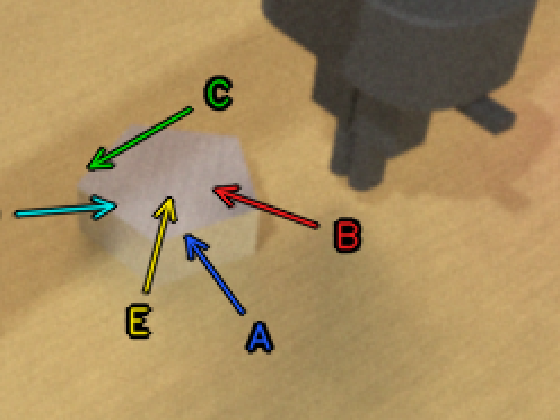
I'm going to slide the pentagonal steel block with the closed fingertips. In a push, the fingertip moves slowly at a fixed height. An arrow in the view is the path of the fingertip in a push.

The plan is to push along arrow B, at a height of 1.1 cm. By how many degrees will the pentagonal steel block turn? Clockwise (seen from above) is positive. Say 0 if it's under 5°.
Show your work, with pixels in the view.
The push goes from (316, 225) to (216, 190).
In the view, it goes mostly left.
The center of mass is at (171, 200).
The push's line passes above the center of mass.
Pushing left, above the center of mass, turns it counterclockwise.
Answer: -18
